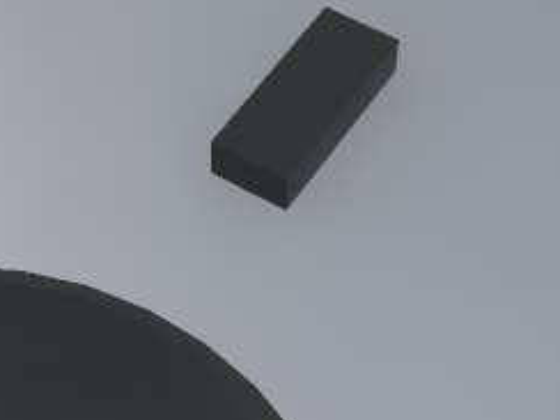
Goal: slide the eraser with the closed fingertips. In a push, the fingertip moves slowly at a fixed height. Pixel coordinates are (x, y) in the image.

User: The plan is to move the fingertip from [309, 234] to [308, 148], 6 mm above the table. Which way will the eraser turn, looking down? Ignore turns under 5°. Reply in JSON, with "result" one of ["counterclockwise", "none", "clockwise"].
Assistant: {"result": "clockwise"}
